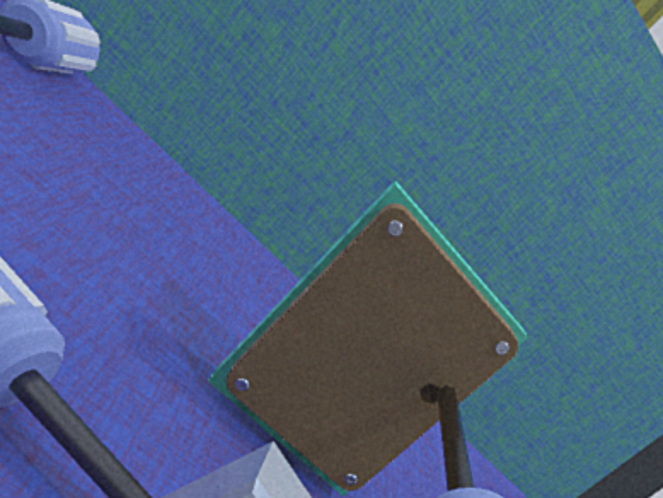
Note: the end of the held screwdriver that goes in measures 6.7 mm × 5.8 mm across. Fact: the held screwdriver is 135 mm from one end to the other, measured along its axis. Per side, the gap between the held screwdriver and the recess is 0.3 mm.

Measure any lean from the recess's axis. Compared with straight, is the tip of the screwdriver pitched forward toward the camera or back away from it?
The tip is pitched back away from the camera.
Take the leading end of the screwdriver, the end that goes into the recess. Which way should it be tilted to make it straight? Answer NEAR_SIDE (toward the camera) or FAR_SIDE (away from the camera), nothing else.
NEAR_SIDE
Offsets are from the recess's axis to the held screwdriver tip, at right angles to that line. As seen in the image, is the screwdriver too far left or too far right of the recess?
Too far right
